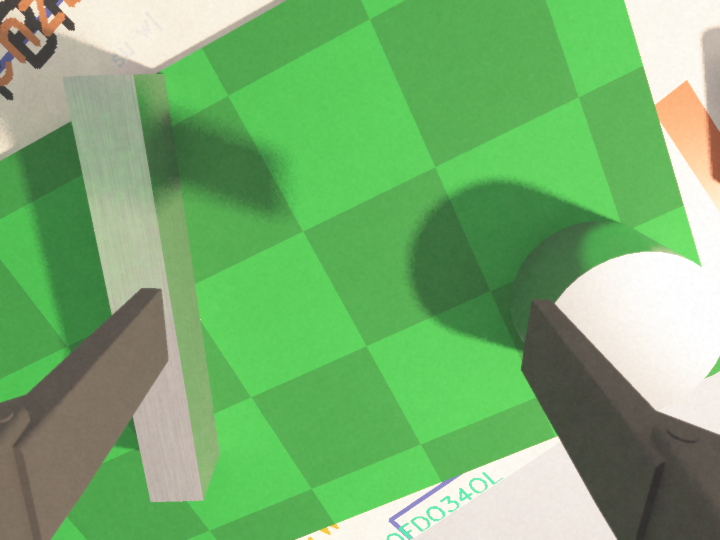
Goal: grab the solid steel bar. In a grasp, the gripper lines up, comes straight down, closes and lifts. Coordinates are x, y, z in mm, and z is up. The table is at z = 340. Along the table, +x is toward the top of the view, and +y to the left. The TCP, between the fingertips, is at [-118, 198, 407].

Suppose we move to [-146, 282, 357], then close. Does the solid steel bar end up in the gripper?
Yes
